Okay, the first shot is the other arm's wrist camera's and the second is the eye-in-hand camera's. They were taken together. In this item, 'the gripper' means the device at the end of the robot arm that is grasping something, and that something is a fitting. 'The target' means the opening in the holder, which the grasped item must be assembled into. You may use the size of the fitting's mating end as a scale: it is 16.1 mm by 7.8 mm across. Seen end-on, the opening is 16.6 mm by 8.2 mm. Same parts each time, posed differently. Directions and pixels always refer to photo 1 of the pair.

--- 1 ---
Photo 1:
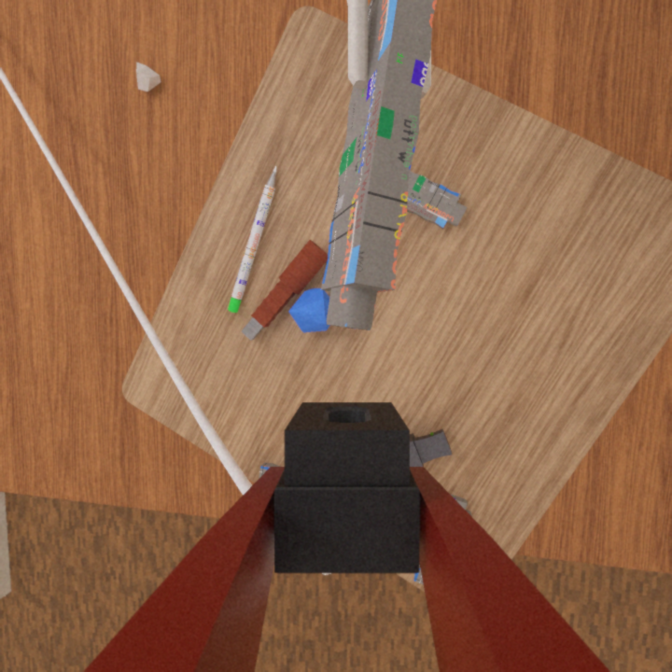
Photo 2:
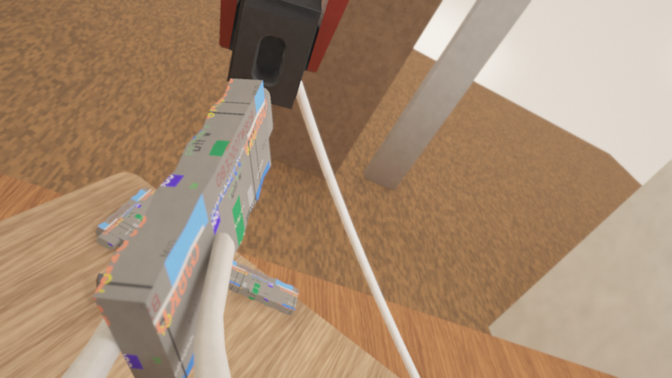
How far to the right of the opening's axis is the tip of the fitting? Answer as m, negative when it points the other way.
0.0001
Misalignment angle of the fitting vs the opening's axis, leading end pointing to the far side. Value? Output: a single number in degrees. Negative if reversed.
0
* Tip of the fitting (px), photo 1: (347,327)

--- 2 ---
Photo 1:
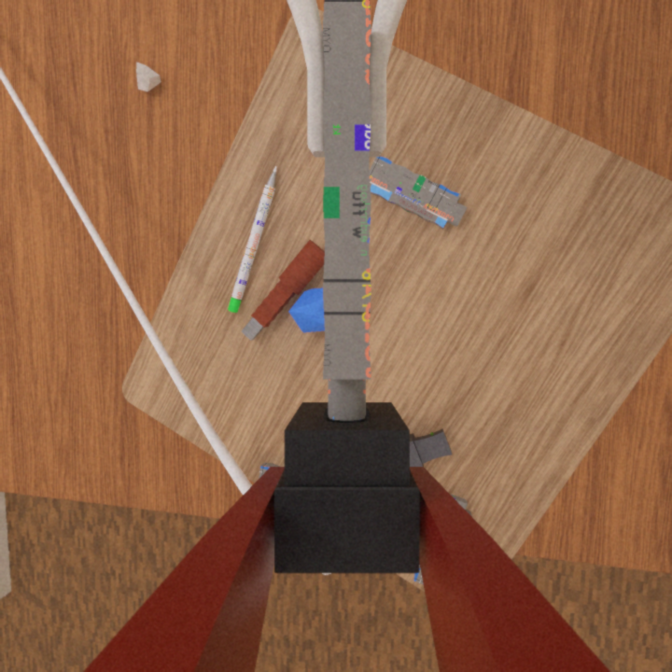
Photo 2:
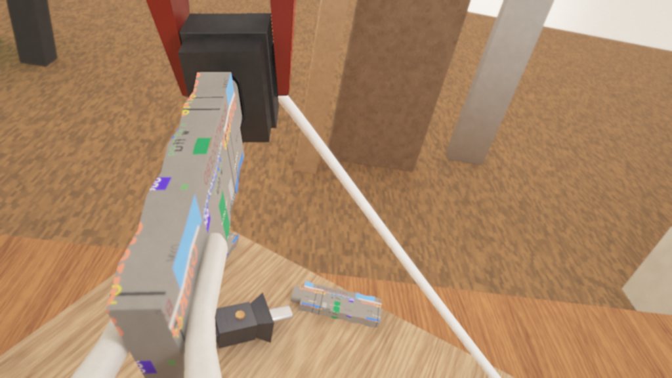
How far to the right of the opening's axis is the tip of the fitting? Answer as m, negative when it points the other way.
0.0000
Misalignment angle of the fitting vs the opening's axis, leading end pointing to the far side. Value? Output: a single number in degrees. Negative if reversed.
0
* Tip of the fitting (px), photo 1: (346,412)

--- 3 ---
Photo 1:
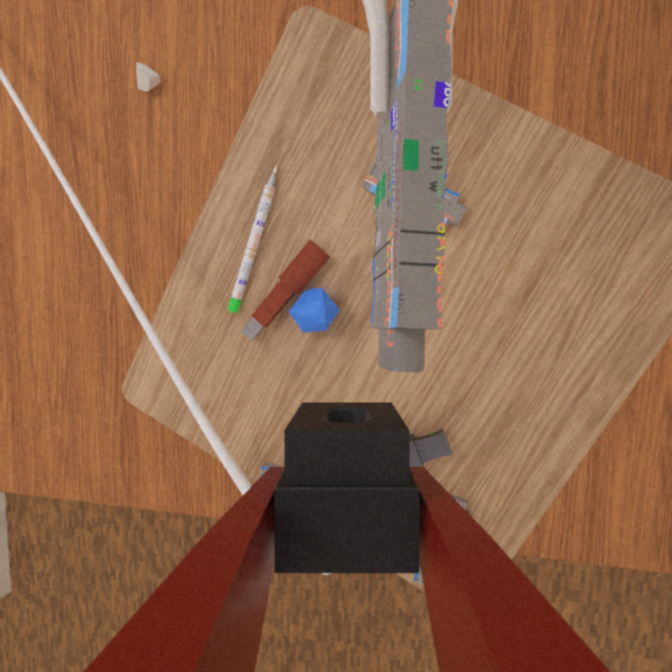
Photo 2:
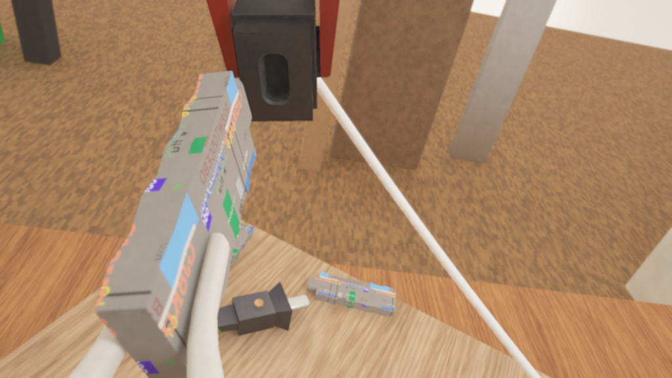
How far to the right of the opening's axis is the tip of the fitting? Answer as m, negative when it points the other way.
0.0115
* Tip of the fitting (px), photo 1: (399,368)

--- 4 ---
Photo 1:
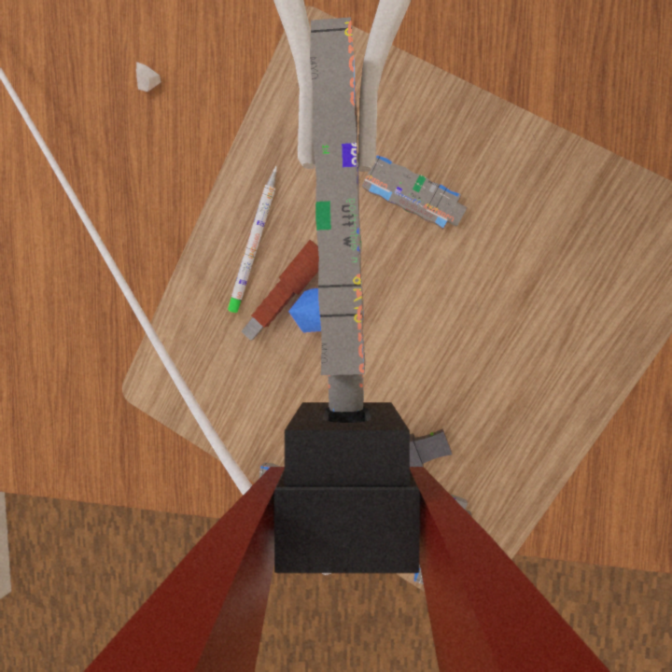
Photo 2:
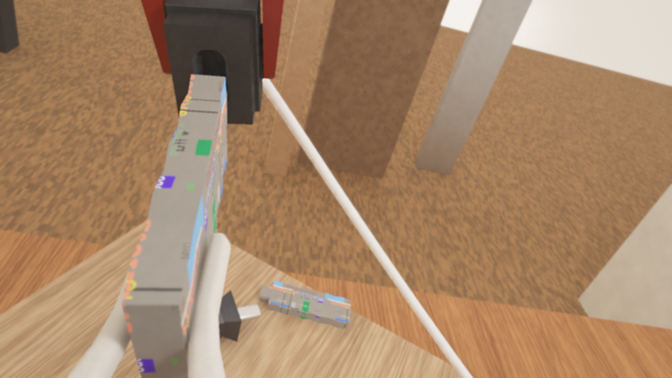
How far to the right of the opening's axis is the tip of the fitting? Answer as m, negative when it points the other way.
0.0001
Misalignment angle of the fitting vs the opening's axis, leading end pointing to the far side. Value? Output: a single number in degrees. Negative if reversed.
1
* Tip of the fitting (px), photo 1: (347,405)

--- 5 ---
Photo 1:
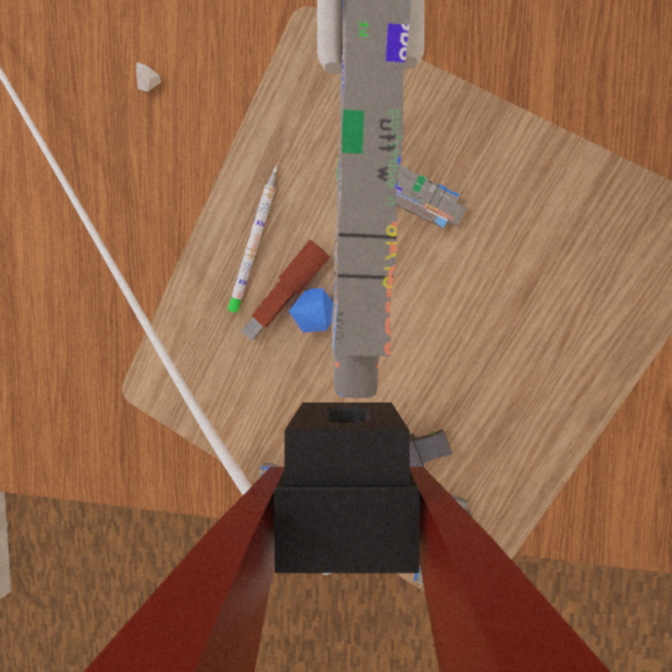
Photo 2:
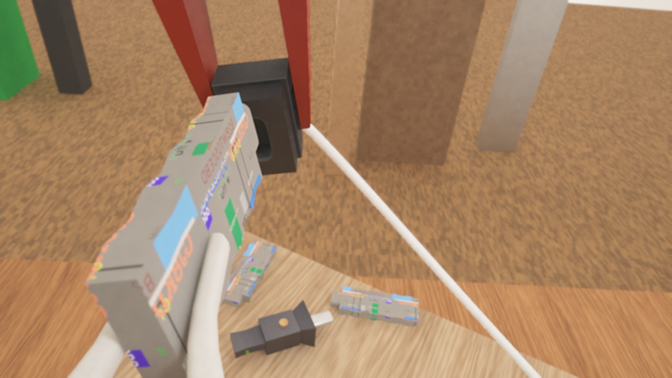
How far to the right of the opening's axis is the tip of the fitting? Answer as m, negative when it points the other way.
0.0014
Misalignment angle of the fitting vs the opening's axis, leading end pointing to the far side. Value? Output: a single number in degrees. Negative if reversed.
9
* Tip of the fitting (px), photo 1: (353,385)

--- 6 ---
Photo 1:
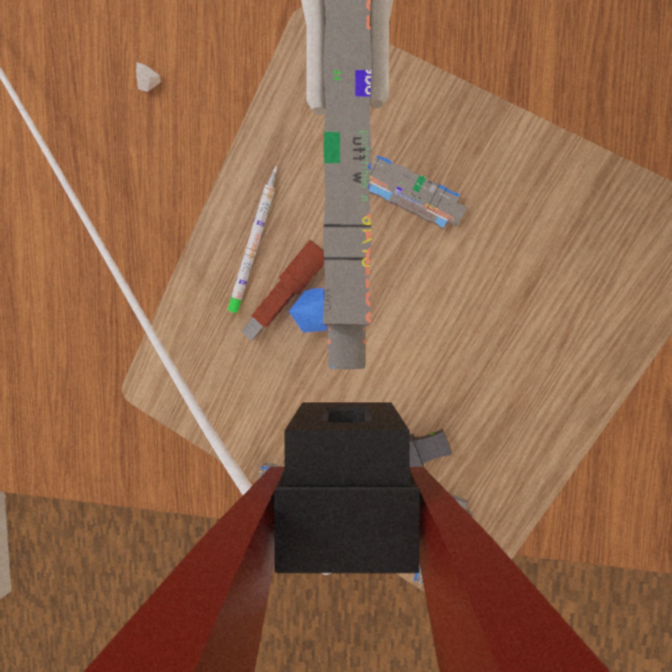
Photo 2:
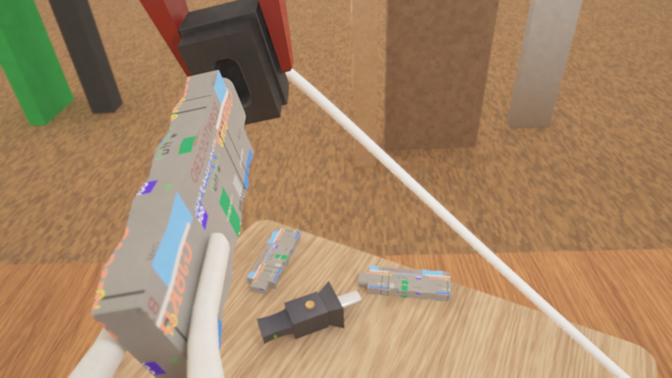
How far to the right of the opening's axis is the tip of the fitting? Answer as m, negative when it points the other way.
0.0000
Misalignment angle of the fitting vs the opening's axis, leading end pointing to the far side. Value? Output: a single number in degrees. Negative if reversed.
0
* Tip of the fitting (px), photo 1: (346,366)
